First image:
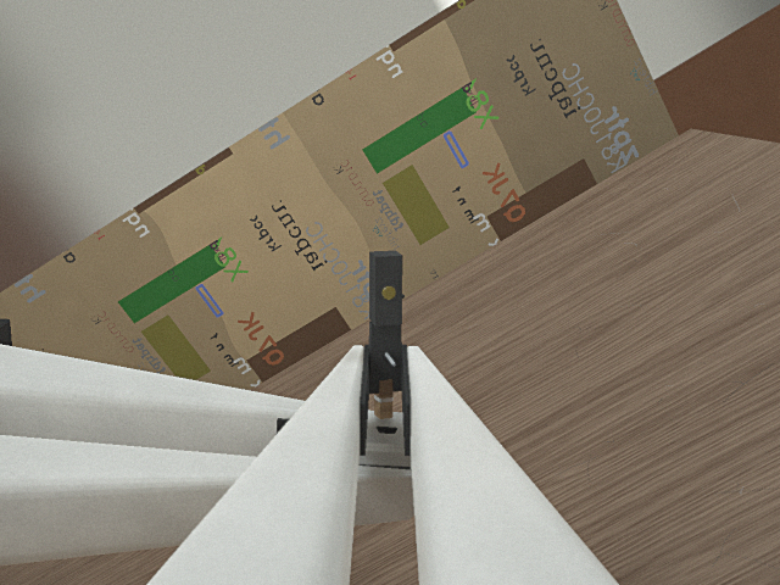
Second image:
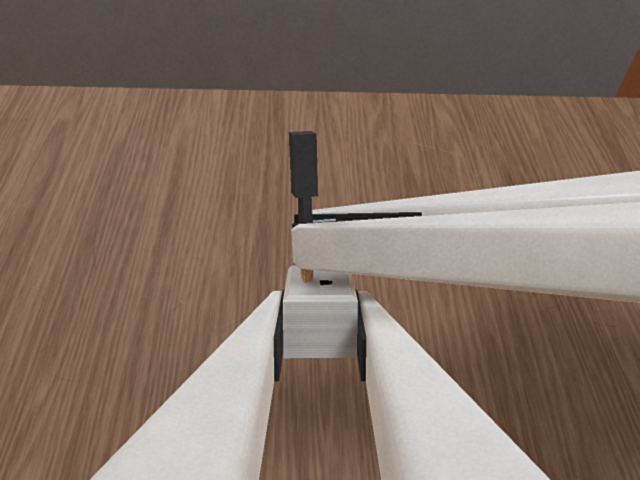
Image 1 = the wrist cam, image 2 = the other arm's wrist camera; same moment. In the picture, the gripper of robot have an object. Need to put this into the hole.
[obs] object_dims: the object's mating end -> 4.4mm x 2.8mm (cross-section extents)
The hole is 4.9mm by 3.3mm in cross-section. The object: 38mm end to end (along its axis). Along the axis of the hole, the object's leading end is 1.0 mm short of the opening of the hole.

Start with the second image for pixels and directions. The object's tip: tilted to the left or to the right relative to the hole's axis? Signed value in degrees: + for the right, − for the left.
+1
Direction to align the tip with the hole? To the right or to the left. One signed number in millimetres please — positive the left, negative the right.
-4.9
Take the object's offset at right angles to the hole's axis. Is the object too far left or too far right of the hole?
left
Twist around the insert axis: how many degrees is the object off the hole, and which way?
13°, counterclockwise
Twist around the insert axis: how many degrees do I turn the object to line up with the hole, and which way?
13°, clockwise
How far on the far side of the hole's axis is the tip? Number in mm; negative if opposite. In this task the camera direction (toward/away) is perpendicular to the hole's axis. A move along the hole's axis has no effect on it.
-0.4
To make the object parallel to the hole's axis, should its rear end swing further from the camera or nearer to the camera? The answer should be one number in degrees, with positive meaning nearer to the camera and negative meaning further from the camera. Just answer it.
-5
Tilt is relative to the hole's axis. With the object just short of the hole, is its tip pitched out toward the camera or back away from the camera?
Back away from the camera
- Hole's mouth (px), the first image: (386, 430)
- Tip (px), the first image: (384, 416)
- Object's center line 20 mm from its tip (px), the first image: (385, 332)
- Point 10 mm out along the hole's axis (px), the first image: (390, 388)
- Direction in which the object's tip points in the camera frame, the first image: [-0.01, 0.97, 0.25]
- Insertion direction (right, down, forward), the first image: [-0.09, 0.96, 0.28]
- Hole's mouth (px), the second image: (326, 282)
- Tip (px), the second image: (307, 279)
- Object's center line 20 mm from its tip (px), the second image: (304, 204)
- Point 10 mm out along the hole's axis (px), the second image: (326, 245)
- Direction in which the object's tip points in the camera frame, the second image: [0.03, 0.95, 0.30]
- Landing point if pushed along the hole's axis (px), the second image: (307, 283)
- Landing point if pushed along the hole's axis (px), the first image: (384, 420)
